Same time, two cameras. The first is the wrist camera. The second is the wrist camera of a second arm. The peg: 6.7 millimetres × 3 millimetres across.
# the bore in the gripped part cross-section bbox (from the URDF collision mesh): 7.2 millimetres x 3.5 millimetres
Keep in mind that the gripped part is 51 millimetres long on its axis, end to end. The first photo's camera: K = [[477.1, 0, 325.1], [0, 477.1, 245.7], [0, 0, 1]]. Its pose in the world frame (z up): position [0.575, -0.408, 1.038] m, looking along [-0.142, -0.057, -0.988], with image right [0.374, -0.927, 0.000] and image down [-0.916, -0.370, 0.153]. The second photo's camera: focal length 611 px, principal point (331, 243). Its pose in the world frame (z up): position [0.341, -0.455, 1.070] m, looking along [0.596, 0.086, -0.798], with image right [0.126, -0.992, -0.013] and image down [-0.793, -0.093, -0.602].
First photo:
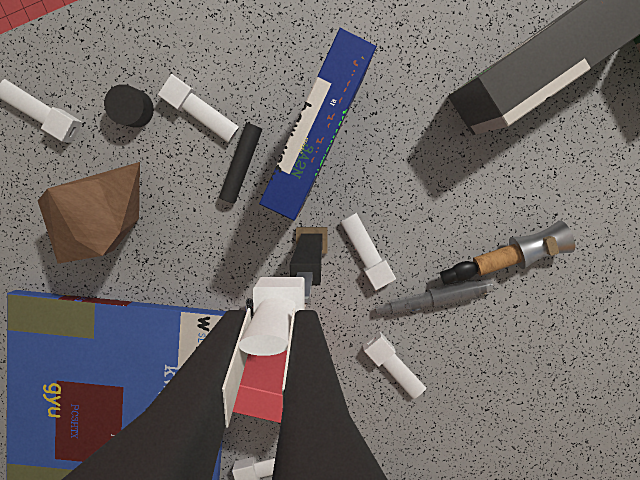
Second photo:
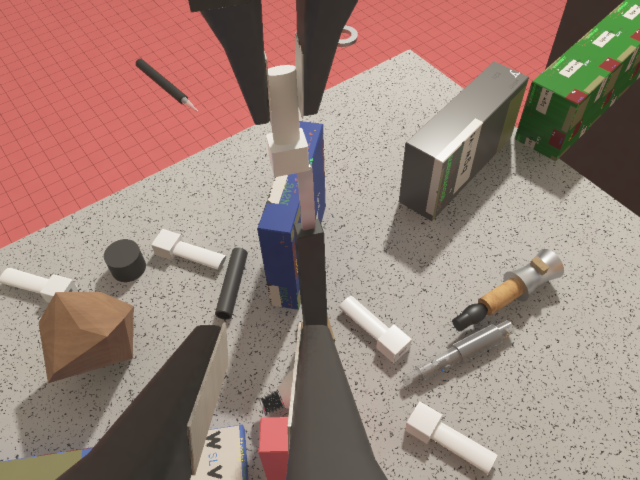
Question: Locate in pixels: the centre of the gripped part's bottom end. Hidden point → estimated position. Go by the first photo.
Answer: (282, 293)
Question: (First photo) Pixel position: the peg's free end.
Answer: (299, 301)
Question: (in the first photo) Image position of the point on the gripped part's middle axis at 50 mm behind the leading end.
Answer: (264, 343)
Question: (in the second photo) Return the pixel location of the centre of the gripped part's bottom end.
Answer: (289, 164)
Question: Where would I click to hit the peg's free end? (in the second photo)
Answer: (304, 166)
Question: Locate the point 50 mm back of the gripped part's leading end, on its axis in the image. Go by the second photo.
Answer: (280, 72)
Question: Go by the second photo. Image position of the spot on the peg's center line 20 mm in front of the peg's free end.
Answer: (302, 133)
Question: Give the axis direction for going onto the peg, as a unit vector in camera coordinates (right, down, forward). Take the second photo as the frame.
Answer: [0.01, 0.60, 0.80]
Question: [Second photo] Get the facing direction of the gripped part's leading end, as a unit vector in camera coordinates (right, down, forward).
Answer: [0.01, 0.60, 0.80]
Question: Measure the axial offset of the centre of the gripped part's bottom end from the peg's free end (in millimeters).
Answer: 0.1 mm
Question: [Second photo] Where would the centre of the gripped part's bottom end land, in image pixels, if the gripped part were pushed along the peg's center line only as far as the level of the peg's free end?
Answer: (289, 165)
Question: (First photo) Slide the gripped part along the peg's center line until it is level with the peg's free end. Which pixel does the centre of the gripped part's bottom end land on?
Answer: (282, 293)
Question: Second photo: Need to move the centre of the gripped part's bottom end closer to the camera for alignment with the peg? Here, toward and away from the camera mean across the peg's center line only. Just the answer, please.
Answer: Yes
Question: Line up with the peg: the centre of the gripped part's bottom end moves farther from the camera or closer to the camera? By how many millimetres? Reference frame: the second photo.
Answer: Closer, 1.8 mm
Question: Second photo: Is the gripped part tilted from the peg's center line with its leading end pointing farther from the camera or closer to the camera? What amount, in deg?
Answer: 0°
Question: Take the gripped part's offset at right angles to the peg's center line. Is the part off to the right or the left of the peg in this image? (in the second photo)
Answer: The left
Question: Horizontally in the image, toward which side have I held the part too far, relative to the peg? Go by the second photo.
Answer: The left.
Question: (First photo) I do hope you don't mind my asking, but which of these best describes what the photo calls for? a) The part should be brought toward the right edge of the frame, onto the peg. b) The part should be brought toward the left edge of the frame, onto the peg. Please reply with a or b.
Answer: a
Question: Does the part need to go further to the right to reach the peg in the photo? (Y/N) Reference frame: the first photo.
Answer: Y
